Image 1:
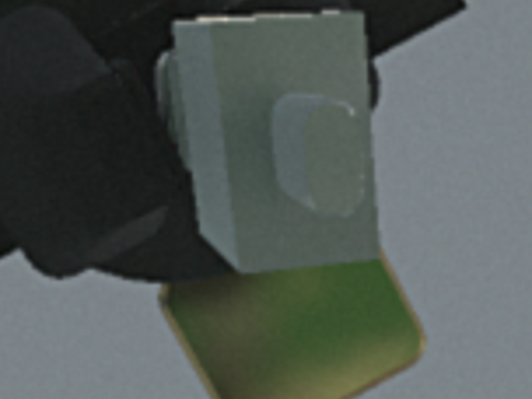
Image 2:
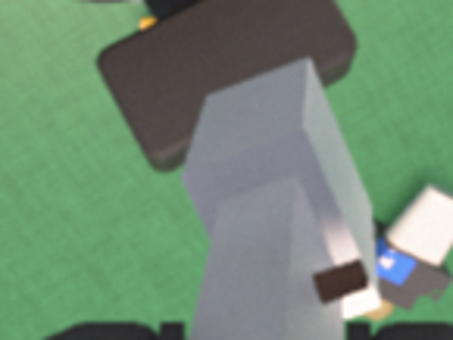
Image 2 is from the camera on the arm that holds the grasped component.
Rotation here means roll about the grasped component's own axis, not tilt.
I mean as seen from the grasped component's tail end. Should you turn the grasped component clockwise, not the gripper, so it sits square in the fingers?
Yes
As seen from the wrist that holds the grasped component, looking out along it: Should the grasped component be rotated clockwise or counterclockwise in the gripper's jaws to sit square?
Clockwise
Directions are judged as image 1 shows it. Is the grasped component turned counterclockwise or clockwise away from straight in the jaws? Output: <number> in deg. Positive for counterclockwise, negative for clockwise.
-22
